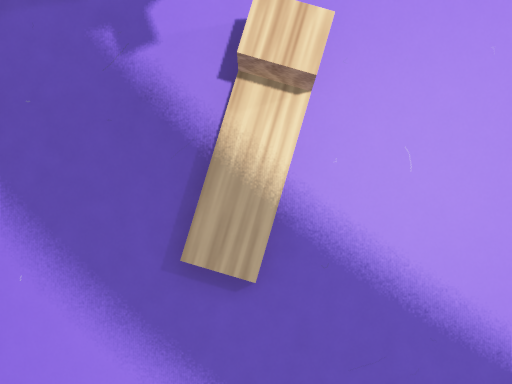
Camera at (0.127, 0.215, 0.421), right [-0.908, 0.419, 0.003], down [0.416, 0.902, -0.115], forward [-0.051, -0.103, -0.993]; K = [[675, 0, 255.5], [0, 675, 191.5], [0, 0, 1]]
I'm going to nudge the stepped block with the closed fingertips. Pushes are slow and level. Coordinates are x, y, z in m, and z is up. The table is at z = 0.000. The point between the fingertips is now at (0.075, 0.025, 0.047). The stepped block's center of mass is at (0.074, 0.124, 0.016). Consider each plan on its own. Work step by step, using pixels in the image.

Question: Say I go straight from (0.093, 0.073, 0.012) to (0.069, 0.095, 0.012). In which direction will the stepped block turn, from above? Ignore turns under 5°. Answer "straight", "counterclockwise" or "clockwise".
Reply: Center of mass: (269, 98)
Path: (207, 40) to (257, 56)
Looking along the push, its line passes 0.024 m left of the center of mass.
Pushing on the left turns it clockwise.
Answer: clockwise

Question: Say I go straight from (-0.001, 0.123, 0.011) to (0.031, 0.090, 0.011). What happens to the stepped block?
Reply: Center of mass: (269, 98)
Path: (378, 50) to (308, 25)
Looking along the push, its line passes 0.054 m right of the center of mass.
Pushing on the right turns it counterclockwise.
Answer: It slides, and turns counterclockwise by about 15° (seen from above).

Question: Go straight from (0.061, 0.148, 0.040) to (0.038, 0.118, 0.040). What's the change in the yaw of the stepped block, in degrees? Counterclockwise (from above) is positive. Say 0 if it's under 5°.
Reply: Center of mass: (269, 98)
Path: (308, 116) to (322, 53)
Looking along the push, its line passes 0.025 m right of the center of mass.
Pushing on the right turns it counterclockwise.
Answer: 15

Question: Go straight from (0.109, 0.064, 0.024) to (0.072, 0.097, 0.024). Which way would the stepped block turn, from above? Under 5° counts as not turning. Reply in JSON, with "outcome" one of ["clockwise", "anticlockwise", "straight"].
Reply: Center of mass: (269, 98)
Path: (175, 31) to (255, 54)
Looking along the push, its line passes 0.022 m left of the center of mass.
Pushing on the left turns it clockwise.
Answer: {"outcome": "clockwise"}

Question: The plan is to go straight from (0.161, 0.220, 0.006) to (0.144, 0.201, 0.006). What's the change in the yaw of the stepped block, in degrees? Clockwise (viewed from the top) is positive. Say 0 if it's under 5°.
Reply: Center of mass: (269, 98)
Path: (207, 301) to (219, 261)
Looking along the push, its line passes 0.001 m left of the center of mass.
That leaves almost no lever to turn it.
Answer: 0

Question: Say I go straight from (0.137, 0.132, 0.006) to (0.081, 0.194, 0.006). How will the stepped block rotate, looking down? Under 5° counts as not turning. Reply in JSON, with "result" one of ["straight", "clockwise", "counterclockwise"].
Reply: Center of mass: (269, 98)
Path: (183, 155) to (305, 207)
Looking along the push, its line passes 0.052 m right of the center of mass.
Pushing on the right turns it counterclockwise.
Answer: {"result": "counterclockwise"}

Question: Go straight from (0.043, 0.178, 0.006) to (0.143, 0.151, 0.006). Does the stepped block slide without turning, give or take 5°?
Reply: Center of mass: (269, 98)
Path: (351, 159) to (186, 187)
Looking along the push, its line passes 0.044 m left of the center of mass.
Pushing on the left turns it clockwise.
Answer: No.
